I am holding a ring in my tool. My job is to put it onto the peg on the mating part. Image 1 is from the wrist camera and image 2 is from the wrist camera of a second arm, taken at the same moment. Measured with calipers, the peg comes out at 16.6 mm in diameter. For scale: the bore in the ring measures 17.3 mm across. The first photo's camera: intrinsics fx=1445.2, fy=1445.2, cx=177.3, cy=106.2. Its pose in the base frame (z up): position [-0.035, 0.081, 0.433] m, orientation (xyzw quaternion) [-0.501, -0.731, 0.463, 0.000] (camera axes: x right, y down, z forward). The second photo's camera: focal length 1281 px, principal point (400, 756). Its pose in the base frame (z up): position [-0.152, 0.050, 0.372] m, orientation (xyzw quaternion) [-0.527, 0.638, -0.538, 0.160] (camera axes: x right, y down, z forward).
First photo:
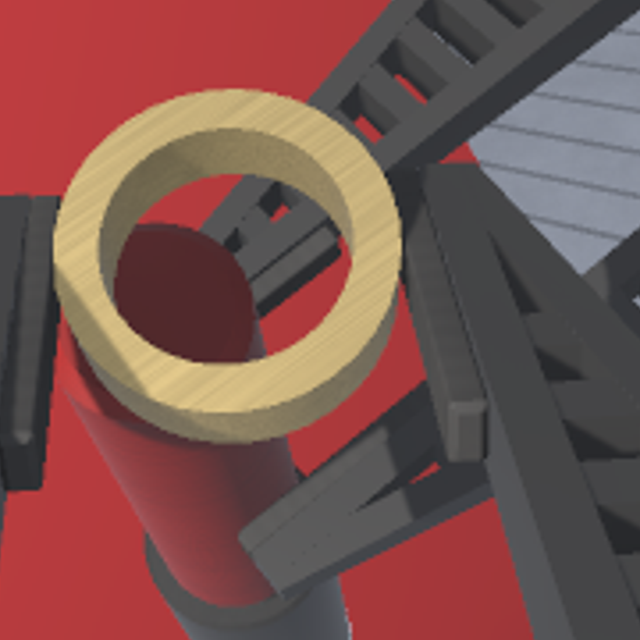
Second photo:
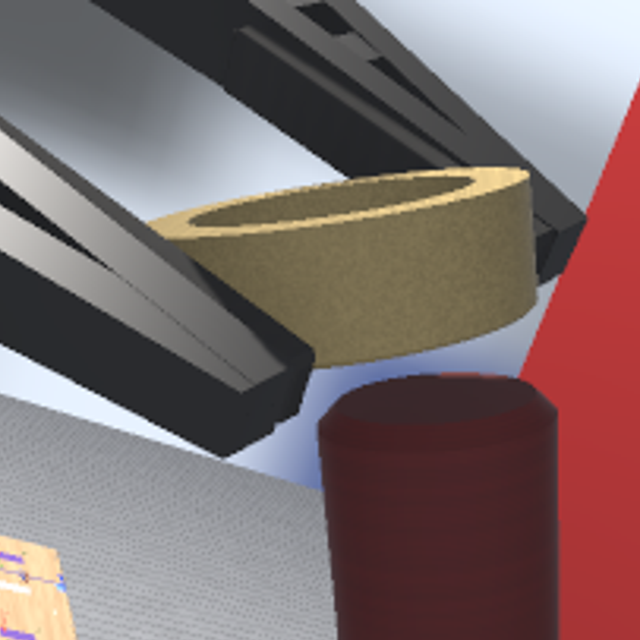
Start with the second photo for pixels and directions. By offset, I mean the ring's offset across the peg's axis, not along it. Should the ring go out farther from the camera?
Yes

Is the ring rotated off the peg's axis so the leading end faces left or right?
right

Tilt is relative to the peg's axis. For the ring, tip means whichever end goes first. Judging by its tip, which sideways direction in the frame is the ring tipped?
Right

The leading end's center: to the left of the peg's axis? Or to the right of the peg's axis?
left
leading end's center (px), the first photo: (233, 282)
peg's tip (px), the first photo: (144, 311)
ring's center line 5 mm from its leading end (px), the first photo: (227, 254)
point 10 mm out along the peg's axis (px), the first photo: (121, 254)
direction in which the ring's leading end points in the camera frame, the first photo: [0.11, 0.48, 0.87]
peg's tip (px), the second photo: (435, 396)
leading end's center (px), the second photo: (348, 325)
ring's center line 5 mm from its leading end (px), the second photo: (336, 240)
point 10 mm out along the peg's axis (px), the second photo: (426, 240)
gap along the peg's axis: 6.1 mm
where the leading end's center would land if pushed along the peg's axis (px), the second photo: (357, 423)
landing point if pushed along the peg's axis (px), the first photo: (242, 315)

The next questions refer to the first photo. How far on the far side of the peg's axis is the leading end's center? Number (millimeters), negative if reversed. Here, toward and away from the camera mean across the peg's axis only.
-2.9
